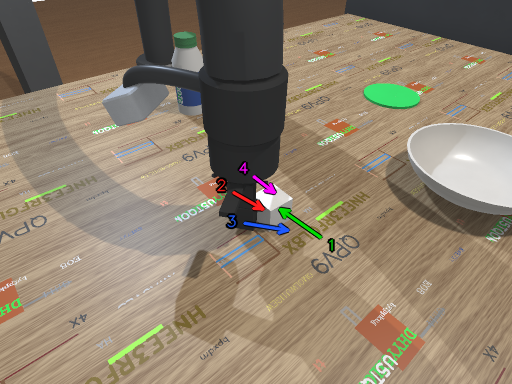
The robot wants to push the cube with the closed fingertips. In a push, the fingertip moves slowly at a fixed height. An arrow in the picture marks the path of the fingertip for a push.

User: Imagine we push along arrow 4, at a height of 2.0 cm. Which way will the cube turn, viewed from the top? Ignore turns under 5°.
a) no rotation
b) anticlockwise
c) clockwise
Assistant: c
